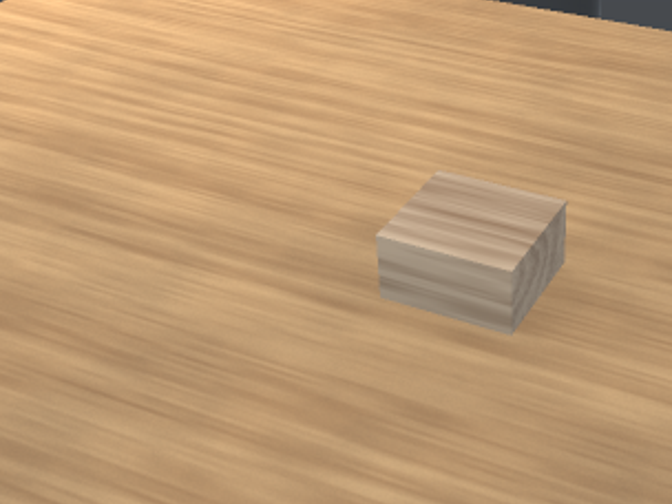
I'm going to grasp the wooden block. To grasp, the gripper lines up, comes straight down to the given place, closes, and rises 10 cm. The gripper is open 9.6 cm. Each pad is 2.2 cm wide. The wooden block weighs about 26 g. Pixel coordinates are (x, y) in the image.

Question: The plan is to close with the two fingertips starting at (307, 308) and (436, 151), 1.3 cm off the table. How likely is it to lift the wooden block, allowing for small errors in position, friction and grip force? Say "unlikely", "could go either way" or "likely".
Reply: could go either way
